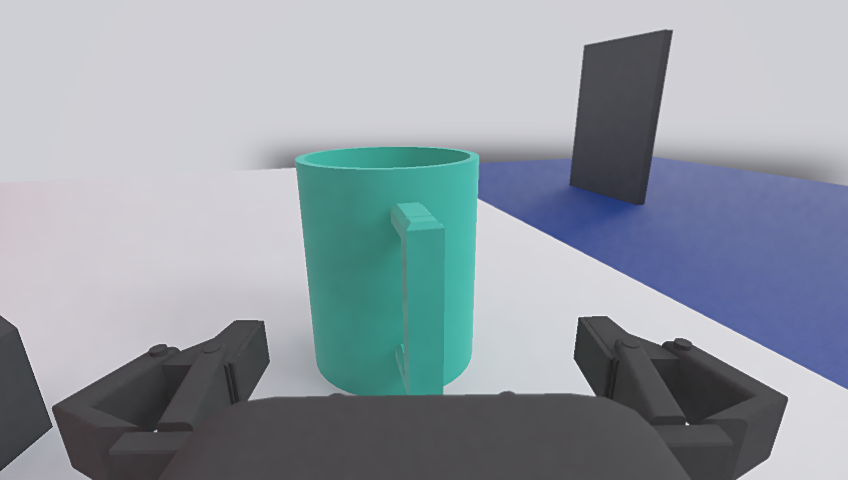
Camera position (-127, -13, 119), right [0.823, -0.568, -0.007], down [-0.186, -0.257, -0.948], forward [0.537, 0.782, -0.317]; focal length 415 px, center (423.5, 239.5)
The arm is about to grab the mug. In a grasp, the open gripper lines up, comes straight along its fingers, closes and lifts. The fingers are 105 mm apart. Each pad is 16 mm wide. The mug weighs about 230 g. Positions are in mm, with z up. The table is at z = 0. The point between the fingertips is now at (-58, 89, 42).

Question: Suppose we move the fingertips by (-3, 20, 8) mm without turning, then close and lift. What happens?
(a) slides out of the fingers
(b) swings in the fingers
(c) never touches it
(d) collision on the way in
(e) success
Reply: e

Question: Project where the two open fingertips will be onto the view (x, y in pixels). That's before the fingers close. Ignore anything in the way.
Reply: (242, 300) and (527, 297)

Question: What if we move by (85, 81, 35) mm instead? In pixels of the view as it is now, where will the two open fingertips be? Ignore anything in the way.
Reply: (372, 178) and (554, 176)

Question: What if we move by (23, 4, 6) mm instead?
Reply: (325, 303) and (606, 300)

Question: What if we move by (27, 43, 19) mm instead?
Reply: (298, 240) and (536, 238)
